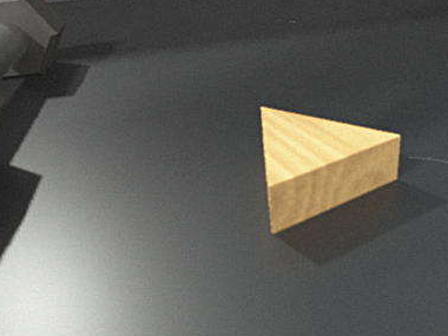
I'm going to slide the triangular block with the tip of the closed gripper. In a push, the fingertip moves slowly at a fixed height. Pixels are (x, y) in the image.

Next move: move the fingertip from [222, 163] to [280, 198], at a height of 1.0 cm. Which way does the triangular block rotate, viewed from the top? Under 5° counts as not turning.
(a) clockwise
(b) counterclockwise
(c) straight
b
